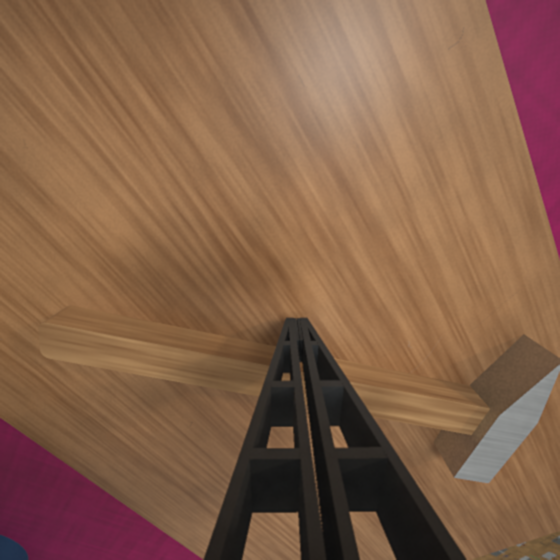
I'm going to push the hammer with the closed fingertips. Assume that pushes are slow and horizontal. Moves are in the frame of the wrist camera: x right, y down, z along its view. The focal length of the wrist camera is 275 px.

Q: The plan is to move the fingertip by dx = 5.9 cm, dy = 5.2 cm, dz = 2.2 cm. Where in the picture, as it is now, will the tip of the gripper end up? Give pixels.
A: (395, 412)

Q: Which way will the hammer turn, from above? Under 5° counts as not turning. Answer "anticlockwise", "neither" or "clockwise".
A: anticlockwise

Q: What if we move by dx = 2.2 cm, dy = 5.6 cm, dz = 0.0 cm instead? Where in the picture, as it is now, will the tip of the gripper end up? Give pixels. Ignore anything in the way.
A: (340, 440)
